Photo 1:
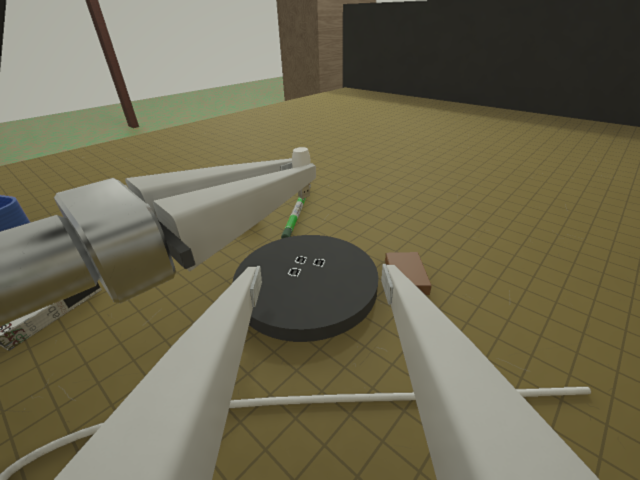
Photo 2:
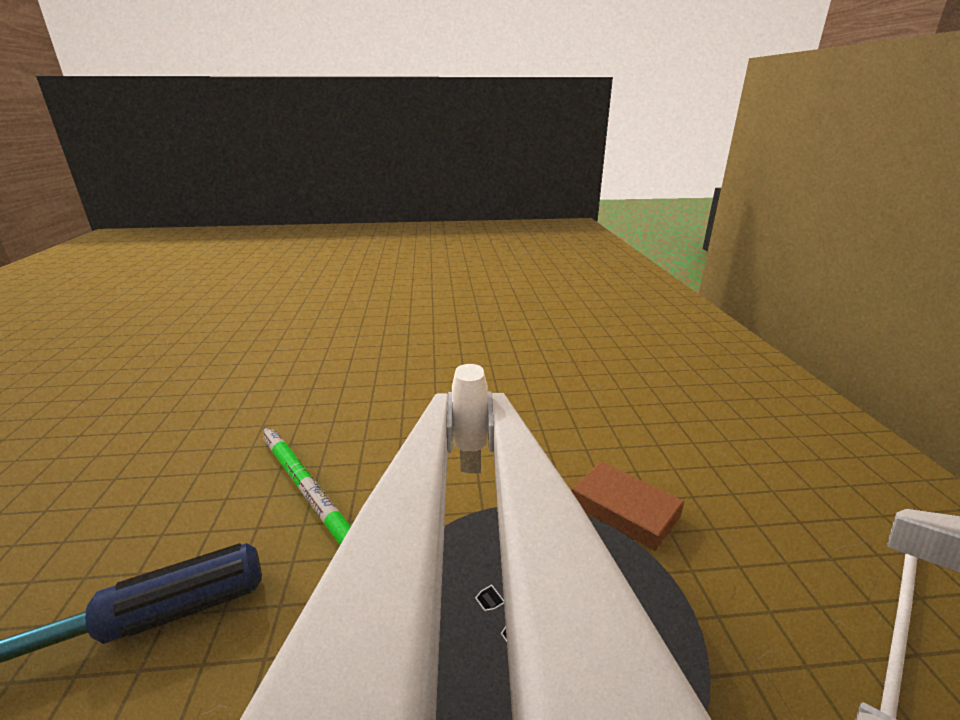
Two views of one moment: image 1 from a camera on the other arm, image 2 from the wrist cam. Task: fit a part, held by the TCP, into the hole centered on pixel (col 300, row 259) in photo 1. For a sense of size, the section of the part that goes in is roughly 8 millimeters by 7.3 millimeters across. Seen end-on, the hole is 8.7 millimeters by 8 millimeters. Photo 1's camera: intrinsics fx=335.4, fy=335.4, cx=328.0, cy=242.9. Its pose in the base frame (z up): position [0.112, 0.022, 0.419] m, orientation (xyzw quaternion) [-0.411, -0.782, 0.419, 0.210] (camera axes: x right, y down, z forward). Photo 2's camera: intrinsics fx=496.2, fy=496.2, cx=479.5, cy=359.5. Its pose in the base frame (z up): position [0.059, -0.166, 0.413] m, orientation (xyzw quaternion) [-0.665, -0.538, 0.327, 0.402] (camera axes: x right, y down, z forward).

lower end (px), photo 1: [303, 196]
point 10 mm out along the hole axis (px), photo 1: [300, 250]
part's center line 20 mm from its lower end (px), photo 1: [302, 173]
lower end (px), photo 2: [470, 466]
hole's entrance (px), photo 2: [489, 598]
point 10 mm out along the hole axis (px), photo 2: [489, 581]
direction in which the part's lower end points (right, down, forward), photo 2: [0.00, 0.89, 0.46]
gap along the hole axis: 54.9 mm
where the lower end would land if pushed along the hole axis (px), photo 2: [472, 571]
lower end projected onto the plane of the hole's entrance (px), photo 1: [306, 250]

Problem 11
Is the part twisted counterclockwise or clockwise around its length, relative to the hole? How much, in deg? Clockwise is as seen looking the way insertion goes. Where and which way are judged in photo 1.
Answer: 31° clockwise

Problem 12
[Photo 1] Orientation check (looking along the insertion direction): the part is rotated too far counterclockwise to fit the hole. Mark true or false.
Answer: False

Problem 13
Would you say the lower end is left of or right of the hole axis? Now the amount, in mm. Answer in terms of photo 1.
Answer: 6.1 mm right

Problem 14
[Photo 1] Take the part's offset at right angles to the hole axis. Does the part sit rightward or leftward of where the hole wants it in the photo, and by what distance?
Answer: Rightward, 6.1 mm

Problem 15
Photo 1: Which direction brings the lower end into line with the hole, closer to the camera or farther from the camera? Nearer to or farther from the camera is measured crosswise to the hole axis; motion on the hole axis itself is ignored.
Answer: closer

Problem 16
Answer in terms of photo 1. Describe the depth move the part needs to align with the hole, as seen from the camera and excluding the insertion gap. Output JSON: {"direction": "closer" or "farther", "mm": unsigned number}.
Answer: {"direction": "closer", "mm": 13.2}

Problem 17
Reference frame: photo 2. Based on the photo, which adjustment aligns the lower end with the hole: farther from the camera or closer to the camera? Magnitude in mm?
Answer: 12.8 mm closer

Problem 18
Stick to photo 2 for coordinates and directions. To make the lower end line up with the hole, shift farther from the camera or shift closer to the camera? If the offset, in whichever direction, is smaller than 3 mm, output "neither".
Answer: closer
